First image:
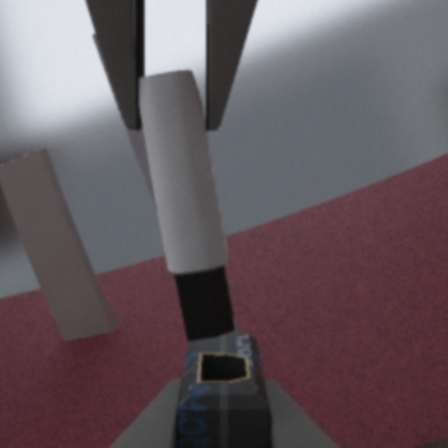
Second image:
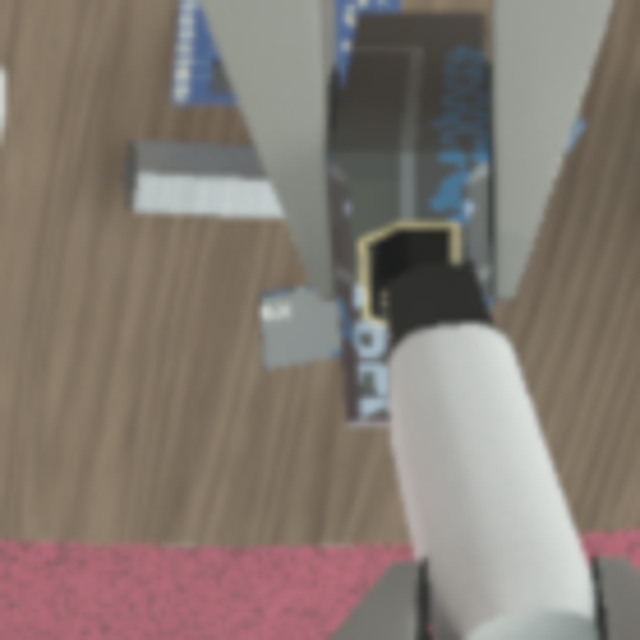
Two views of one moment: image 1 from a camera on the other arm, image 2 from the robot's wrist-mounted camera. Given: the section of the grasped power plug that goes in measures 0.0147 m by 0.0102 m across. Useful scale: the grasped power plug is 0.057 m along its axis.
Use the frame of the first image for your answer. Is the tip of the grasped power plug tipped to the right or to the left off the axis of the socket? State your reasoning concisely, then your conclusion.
Tip at (211, 326)
50 mm back along its center line: (172, 108)
If it were straight, that would be at (211, 104)
The difference has a component of 39.1 px to the left
At about 4.62 px/mm, that's 39.1 / 4.62 = 8.5 mm
Its back end leans asin(8.5 / 50) = 10° that way, so its tip points to the right
So: right
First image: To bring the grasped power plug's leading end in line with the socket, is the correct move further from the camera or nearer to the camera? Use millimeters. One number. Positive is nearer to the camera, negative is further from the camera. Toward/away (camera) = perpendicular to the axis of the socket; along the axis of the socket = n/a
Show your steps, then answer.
The first image: tip at (211, 326), socket at (223, 367)
The second image: tip at (429, 317), socket at (410, 280)
Let g be the gap along the axis, d the offset away from the first image's camera, and s the offset to the right in the first image
s ≈ -2.6 mm
In the first image it looks 9.4 mm out along the axis: 0.9 g + 0.44 d + 0.01 s = 9.4
In the second image it looks 4.1 mm out along the axis: 0.53 g + 0.85 d + 0.09 s = 4.1
Solving: g = 11.5 mm, d = -2.1 mm
So: -2.1
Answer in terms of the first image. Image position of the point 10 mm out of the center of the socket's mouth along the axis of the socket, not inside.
(223, 329)
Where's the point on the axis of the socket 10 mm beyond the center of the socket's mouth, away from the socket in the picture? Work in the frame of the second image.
(407, 325)
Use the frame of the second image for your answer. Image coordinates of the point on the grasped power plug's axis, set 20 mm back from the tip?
(457, 423)
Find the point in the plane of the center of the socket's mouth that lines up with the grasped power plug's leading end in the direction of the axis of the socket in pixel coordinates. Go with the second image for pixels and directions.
(432, 265)
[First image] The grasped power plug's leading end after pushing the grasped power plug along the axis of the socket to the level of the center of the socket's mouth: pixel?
(212, 371)
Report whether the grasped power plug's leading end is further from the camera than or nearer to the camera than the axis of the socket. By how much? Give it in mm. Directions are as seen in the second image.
nearer, 2.4 mm
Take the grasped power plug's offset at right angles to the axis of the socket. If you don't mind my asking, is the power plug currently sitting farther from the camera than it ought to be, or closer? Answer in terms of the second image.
closer
